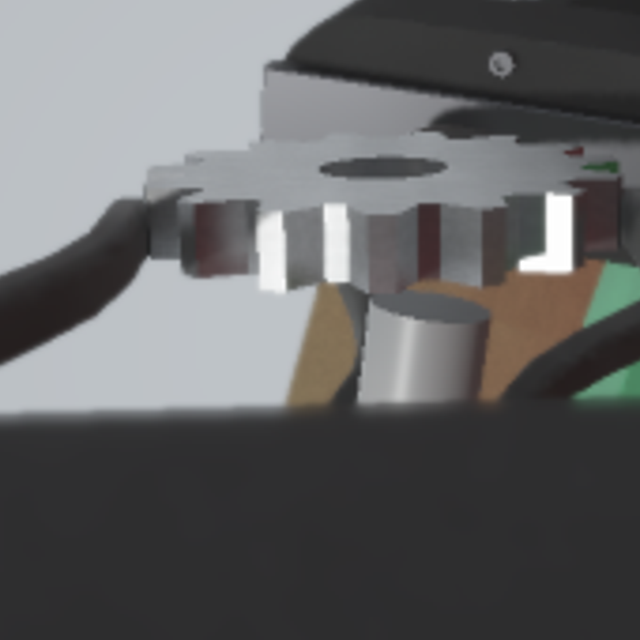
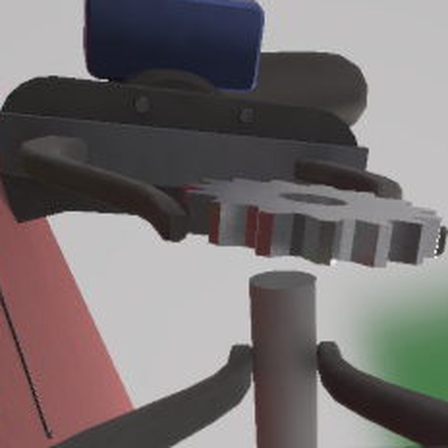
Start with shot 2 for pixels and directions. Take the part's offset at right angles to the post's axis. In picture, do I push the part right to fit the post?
No
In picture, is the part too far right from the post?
Yes
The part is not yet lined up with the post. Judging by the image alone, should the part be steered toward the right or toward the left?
Toward the left
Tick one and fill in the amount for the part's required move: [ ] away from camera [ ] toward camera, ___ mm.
Toward camera, 3.4 mm
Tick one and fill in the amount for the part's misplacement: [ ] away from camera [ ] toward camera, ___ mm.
Away from camera, 3.4 mm
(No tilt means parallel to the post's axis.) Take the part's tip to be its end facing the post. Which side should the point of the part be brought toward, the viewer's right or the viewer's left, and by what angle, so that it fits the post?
The viewer's right, 7.8°
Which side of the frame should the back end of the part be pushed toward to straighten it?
Left
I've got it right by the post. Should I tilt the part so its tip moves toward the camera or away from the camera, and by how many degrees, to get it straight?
Tip away from the camera, 3.1°
